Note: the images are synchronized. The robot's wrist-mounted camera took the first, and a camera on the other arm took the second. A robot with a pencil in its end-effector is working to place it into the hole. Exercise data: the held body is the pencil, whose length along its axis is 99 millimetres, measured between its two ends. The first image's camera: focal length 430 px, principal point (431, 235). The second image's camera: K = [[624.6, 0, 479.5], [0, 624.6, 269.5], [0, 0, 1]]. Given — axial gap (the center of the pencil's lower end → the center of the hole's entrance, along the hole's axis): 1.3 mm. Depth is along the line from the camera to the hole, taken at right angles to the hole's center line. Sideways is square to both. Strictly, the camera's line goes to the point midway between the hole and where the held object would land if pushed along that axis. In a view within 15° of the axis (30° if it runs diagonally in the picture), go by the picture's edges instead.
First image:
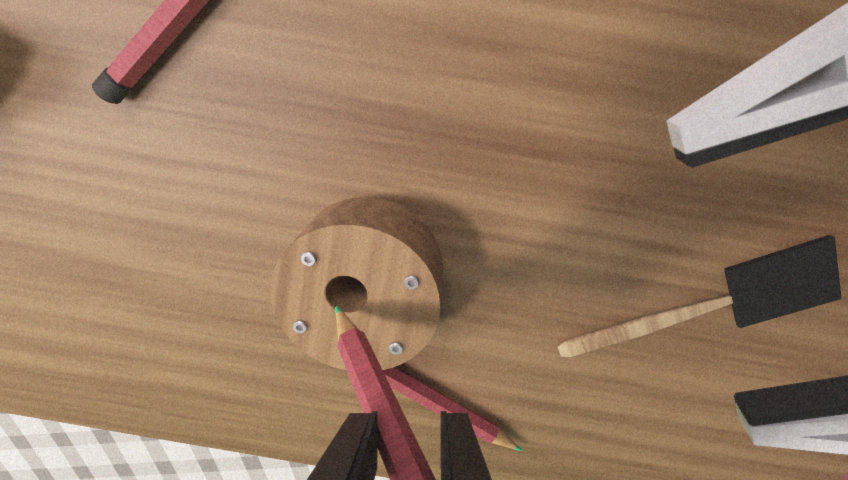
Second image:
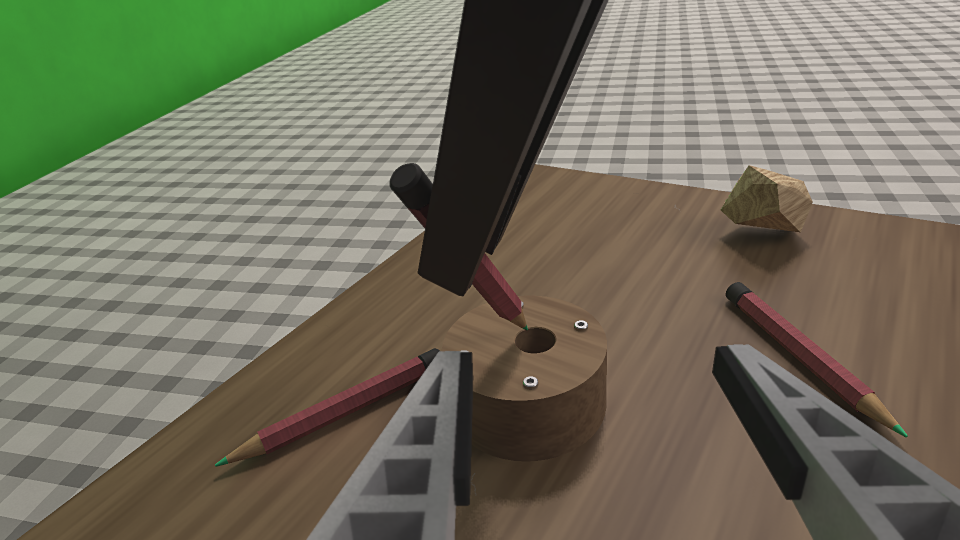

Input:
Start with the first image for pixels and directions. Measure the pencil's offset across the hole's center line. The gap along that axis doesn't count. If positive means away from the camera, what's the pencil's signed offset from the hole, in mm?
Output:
+5.8 mm
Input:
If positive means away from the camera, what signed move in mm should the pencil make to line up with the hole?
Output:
-5.8 mm
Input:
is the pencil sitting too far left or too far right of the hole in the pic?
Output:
too far left
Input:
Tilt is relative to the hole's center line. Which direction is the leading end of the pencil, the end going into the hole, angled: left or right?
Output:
left
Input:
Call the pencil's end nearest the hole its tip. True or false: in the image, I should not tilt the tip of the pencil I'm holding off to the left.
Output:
True
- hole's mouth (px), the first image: (346, 295)
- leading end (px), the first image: (336, 307)
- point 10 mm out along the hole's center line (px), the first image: (339, 310)
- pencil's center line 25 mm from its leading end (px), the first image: (357, 353)
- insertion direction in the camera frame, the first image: [0.06, -0.39, 0.92]
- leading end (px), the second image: (526, 329)
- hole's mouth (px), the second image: (535, 339)
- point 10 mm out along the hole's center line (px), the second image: (533, 318)
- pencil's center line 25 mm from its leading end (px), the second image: (503, 300)
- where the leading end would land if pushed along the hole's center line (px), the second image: (527, 331)
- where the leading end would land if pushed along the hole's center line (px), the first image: (337, 305)
